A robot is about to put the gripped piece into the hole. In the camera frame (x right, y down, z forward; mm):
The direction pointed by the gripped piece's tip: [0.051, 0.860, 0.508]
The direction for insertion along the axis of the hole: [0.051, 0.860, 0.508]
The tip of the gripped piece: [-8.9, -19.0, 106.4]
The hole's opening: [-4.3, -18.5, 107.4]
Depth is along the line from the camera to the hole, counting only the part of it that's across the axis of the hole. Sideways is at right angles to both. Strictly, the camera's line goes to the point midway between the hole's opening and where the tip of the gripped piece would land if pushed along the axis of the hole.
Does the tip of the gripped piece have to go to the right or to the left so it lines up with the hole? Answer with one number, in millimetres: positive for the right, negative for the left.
4.6
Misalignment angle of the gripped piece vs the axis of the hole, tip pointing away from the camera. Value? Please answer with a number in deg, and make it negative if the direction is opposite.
0
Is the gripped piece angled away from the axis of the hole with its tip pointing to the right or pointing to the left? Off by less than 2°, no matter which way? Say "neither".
neither
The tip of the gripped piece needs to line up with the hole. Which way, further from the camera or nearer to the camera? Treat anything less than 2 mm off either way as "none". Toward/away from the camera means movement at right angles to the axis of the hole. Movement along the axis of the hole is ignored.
none
